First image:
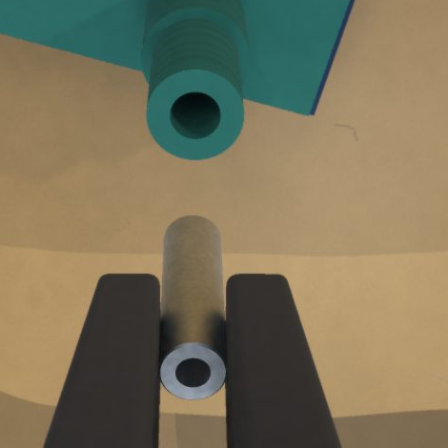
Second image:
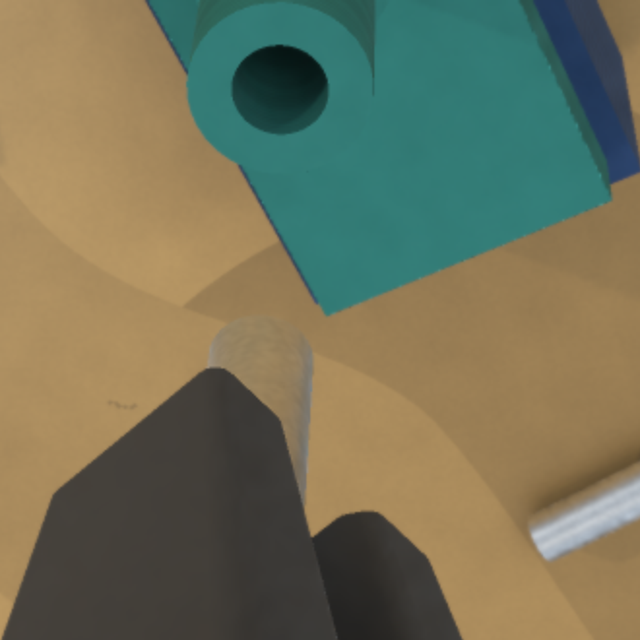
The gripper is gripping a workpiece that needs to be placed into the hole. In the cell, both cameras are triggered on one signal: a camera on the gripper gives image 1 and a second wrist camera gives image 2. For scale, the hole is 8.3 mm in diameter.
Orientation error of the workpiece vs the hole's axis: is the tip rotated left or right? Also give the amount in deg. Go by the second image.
0 degrees
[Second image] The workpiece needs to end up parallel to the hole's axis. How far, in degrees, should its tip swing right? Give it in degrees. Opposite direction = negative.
0
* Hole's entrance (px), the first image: (195, 115)
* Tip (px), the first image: (192, 240)
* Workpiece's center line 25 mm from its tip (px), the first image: (192, 349)
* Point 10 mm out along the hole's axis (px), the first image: (195, 140)
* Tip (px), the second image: (260, 360)
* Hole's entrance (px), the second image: (280, 90)
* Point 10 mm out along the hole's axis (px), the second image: (275, 144)
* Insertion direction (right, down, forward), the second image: [0.04, -0.60, 0.80]
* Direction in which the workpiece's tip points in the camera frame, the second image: [0.04, -0.60, 0.80]
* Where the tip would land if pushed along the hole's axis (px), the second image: (284, 92)
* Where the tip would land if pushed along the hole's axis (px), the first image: (192, 116)
